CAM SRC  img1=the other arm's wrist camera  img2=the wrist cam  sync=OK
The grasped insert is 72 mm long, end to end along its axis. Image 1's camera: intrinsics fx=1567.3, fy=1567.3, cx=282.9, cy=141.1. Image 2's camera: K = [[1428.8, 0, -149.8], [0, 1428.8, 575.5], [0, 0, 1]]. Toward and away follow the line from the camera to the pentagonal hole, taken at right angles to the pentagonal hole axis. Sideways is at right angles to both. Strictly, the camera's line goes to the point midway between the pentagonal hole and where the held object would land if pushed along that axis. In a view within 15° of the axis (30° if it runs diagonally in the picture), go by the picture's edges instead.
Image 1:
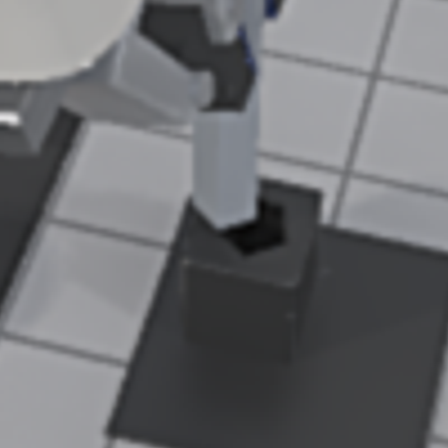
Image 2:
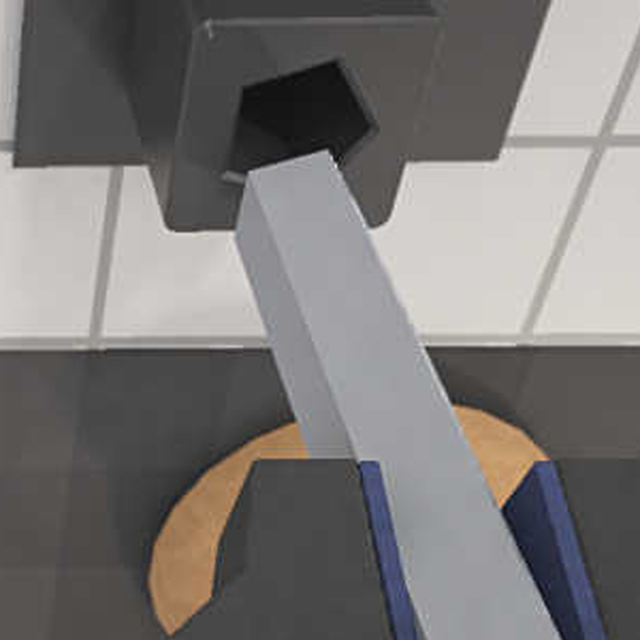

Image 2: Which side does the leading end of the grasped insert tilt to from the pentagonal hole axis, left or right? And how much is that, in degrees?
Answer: 0 degrees
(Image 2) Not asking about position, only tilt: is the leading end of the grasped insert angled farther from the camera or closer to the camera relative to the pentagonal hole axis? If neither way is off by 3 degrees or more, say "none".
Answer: none
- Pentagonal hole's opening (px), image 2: (297, 132)
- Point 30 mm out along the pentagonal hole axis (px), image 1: (258, 109)
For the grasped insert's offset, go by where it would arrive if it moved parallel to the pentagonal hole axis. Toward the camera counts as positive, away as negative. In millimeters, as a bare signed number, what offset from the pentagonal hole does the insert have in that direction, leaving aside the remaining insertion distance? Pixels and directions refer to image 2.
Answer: -4
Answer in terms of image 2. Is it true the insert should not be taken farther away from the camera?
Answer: Yes
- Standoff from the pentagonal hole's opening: 4 mm
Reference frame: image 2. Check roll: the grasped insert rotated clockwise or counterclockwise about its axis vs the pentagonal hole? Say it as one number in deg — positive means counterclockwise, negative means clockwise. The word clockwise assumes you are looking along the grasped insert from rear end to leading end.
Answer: -1
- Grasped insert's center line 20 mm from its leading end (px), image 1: (228, 125)
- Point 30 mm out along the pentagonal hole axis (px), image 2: (388, 336)
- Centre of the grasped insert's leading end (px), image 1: (227, 201)
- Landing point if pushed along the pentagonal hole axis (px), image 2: (283, 181)
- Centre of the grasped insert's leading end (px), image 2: (293, 205)
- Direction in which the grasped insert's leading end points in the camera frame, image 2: [0.00, -0.71, 0.70]
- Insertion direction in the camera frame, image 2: [0.00, -0.71, 0.70]
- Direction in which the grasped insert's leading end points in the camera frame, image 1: [-0.04, 0.62, 0.78]
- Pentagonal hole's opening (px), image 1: (253, 223)
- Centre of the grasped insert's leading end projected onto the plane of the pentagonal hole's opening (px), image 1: (226, 216)
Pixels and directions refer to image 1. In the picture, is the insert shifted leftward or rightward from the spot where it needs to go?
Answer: It's shifted leftward.
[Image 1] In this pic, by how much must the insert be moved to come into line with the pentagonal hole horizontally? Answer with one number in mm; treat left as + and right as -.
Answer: -5 mm
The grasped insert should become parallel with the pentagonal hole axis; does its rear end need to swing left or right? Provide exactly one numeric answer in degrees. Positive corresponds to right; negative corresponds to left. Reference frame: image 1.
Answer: 0
